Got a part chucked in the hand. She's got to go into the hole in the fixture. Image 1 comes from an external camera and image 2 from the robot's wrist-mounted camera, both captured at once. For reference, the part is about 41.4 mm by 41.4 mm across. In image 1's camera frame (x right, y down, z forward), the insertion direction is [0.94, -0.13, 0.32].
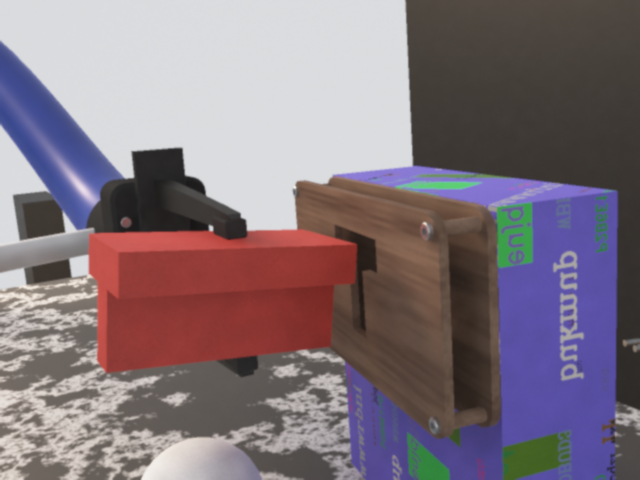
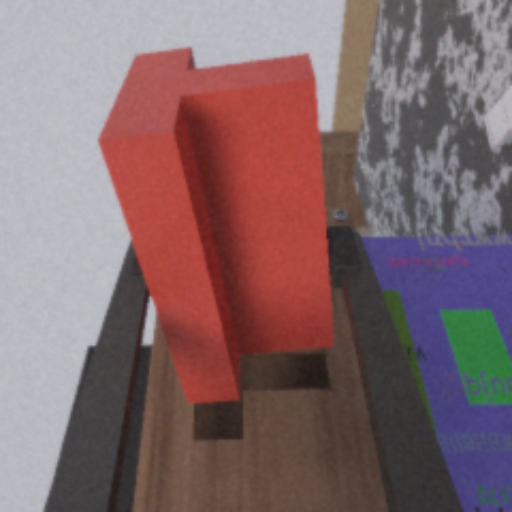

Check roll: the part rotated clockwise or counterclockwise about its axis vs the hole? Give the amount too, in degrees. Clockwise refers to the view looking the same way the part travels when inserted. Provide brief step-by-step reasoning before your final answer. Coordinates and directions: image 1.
Across its tip, its midline runs from (322, 342) to (327, 236)
Matched to the hole, that would run from (322, 342) to (327, 236)
So it's rolled about 0°
Final answer: 0°
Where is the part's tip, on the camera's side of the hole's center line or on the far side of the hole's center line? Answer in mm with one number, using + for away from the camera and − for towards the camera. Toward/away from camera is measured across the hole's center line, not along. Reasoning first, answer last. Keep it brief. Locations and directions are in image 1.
Image 1: tip at (324, 289), hole at (356, 283)
Image 2: tip at (261, 334), hole at (262, 368)
Let g be the gap along the axis, d the offset away from image 1's camera, and s the offset downward in image 1
s ≈ 0.5 mm
In image 1 it looks 12.4 mm out along the axis: 0.93 g + 0.36 d = 12.4
In image 2 it looks 9.6 mm out along the axis: 0.43 g - 0.85 d + 0.32 s = 9.6
Solving: g = 14.7 mm, d = -3.6 mm
Final answer: -3.6
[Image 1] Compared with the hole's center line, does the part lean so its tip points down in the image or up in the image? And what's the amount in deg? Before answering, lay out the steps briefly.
Tip at (324, 289)
50 mm back along its center line: (200, 298)
If it were straight, that would be at (195, 310)
The difference has a component of 11.1 px up in the image
At about 2.83 px/mm, that's 11.1 / 2.83 = 3.9 mm
Its rear end leans asin(3.9 / 50) = 4° that way, so its tip points down in the image
Final answer: 4° down
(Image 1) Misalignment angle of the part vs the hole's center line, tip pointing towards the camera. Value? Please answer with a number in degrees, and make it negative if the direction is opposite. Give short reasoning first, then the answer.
If it were straight, the part would be seen about 72° from end-on
It's seen about 60° from end-on
Its rear end leans 72 - 60 = 12° towards the camera, so its tip points away from the camera
Final answer: -12
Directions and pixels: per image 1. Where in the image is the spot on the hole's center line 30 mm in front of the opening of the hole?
(284, 295)
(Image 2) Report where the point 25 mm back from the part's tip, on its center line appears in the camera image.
(250, 275)
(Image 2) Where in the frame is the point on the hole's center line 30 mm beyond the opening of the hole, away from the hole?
(264, 318)
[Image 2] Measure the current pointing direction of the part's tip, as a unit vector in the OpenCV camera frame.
[0.15, 0.82, 0.55]
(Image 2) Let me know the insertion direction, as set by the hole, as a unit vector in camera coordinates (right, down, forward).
[0.02, 0.72, 0.70]
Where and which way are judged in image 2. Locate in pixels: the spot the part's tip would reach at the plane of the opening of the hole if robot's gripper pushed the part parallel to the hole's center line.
(260, 357)
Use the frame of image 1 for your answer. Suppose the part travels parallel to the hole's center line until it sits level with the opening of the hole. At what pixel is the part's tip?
(360, 284)
